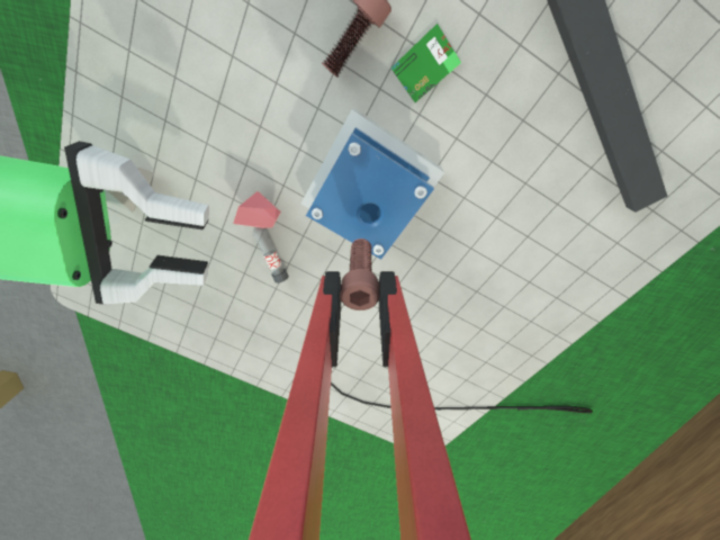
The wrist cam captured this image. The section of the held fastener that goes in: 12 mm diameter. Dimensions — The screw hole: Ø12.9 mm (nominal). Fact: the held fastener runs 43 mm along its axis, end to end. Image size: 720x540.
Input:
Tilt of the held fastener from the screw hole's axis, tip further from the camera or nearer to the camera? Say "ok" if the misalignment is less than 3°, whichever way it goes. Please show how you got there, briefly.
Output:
If it were straight, the held fastener would be seen about 27° from end-on
It's seen about 34° from end-on
Its rear end leans 34 - 27 = 7° further from the camera, so its tip points nearer to the camera
So: nearer
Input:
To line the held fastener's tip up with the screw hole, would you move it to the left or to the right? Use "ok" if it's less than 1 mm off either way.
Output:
right
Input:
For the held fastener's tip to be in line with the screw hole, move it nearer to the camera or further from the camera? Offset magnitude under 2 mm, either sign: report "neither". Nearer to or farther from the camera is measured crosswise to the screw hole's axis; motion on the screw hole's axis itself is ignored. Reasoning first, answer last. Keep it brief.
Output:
Tip at [361, 246], screw hole at [370, 214]
Gap along the axis ≈ 15.8 mm
Pushed straight in, it lands at [363, 235]
Its miss has a component of 21.5 px further from the camera
Scale that way ≈ 1.56 px/mm
Offset = 21.5 / 1.56 = 13.8 mm
So: nearer
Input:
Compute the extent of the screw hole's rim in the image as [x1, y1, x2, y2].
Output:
[359, 204, 380, 224]
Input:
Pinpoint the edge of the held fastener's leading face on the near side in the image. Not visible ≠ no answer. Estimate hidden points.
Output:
[362, 238]
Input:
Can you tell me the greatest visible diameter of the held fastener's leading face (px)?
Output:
20 px
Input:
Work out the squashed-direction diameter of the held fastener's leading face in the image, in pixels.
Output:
17 px
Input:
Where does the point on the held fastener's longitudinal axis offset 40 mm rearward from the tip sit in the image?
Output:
[359, 294]
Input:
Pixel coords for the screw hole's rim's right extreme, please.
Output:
[380, 216]
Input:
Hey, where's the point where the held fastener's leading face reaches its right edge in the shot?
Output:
[371, 247]
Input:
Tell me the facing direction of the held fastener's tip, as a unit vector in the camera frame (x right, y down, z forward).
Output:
[0.02, -0.62, 0.79]
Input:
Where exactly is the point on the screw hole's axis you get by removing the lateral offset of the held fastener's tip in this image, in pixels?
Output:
[368, 224]
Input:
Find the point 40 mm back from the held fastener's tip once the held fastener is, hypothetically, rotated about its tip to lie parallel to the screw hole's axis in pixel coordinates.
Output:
[355, 285]
